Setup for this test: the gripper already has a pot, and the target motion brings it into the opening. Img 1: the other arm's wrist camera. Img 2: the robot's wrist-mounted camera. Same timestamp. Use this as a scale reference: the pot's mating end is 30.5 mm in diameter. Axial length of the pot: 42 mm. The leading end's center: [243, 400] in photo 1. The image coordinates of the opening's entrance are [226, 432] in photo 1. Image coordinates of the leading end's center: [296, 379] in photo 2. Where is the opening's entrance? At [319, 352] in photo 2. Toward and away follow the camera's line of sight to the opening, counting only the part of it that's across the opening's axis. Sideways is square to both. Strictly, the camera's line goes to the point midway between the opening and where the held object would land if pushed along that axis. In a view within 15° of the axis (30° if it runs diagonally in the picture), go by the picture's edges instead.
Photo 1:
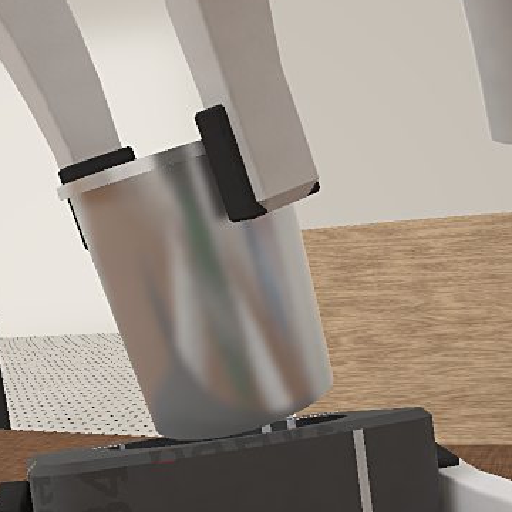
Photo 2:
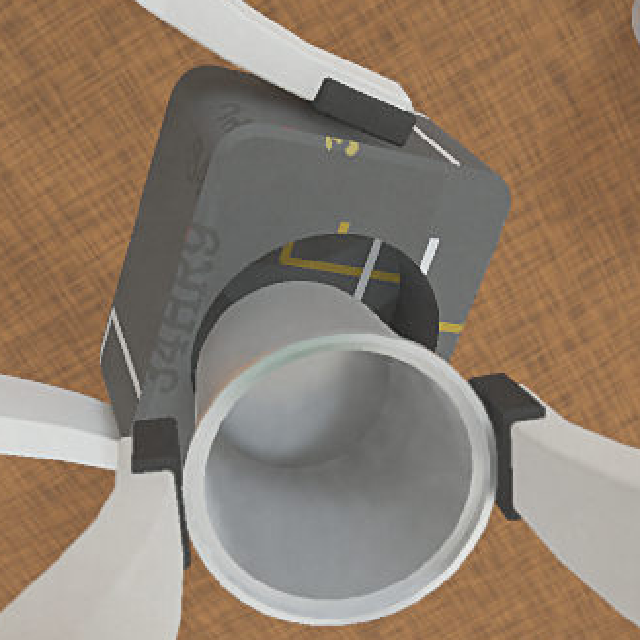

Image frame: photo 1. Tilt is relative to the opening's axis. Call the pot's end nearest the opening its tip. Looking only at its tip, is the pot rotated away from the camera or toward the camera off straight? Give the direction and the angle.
Away from the camera, 17°
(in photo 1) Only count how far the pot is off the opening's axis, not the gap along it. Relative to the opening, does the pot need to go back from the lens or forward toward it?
Back from the lens, 4 mm.
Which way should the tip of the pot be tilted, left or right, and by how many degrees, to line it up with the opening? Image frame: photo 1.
Left, 8 degrees
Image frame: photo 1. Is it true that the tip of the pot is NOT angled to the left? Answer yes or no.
yes
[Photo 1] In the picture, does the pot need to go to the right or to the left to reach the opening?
It needs to go to the left.
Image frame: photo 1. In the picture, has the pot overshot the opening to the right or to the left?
It has overshot to the right.
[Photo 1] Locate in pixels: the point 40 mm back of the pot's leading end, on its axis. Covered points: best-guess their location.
[172, 164]
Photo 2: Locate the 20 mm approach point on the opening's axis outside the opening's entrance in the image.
[363, 425]
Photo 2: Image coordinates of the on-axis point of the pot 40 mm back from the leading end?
[341, 481]
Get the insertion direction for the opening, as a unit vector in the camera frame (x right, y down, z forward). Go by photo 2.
[-0.23, -0.40, 0.89]
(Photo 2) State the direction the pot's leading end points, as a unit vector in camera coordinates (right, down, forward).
[-0.05, -0.15, 0.99]
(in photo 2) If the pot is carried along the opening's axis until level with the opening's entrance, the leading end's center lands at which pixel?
[286, 361]
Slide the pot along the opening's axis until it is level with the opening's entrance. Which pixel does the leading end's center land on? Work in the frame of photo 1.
[247, 430]
